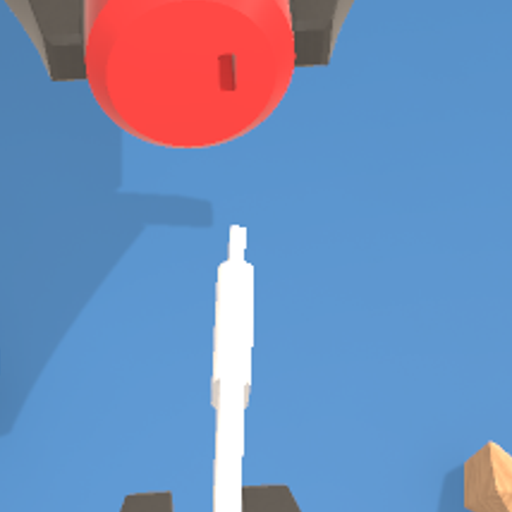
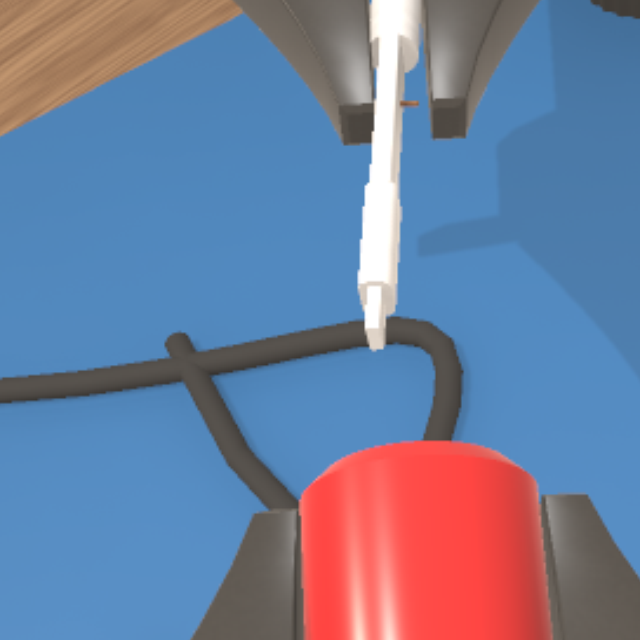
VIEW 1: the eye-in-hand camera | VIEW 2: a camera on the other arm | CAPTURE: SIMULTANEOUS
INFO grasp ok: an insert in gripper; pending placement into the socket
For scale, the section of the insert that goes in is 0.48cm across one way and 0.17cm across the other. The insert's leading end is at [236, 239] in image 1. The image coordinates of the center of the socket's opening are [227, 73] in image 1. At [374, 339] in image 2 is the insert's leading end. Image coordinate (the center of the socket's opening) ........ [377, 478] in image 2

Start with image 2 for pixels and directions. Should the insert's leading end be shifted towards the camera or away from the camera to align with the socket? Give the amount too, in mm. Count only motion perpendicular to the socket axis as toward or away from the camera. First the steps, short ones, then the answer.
Image 2: tip at [374, 339], socket at [377, 478]
Image 1: tip at [236, 239], socket at [227, 73]
Let g be the gap along the axis, d the offset away from image 2's camera, and s the offset to the right in image 2
s ≈ 0.5 mm
In image 2 it looks 16.6 mm out along the axis: 0.94 g - 0.35 d = 16.6
In image 1 it looks 17.8 mm out along the axis: 0.61 g + 0.79 d - 0.02 s = 17.8
Solving: g = 20.2 mm, d = 6.9 mm
=> towards, 6.9 mm
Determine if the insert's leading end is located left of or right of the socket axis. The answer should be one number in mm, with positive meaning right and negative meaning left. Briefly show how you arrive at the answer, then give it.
Tip at [374, 339], socket at [377, 478]
Gap along the axis ≈ 20.3 mm
Pushed straight in, it lands at [383, 499]
Its miss has a component of 4.5 px right
Scale that way ≈ 9.04 px/mm
Offset = 4.5 / 9.04 = 0.5 mm
=> 0.5
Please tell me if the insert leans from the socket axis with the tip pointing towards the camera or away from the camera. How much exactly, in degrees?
towards, 6°
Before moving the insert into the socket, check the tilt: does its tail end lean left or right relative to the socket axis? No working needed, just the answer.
right
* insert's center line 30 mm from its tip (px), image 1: [227, 469]
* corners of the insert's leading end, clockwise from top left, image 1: [230, 225], [245, 226], [242, 253], [228, 252]
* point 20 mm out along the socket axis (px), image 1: [238, 192]
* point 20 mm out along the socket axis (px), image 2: [368, 313]
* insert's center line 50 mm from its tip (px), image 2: [394, 30]
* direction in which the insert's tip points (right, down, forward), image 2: [-0.04, 0.92, -0.38]
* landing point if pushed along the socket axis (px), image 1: [225, 120]
